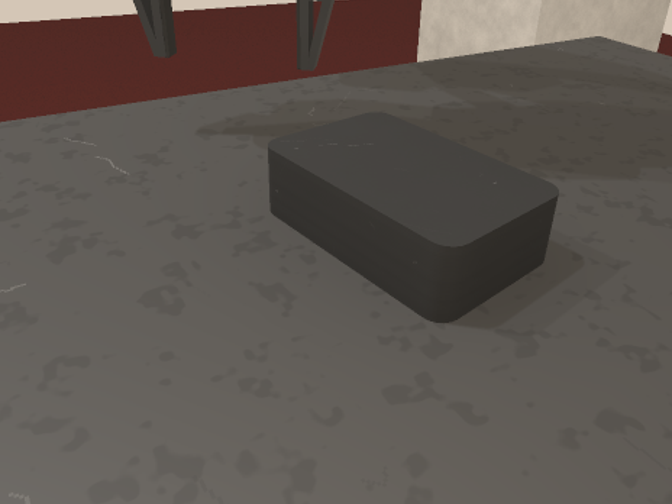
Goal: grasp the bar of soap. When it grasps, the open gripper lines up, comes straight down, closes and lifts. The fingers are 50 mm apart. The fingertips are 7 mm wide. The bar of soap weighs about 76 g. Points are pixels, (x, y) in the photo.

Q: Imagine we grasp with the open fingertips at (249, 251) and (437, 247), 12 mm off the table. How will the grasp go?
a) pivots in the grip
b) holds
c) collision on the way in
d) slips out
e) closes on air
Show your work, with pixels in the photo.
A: Way in: a finger hits the bar of soap at (445, 218).
Answer: c
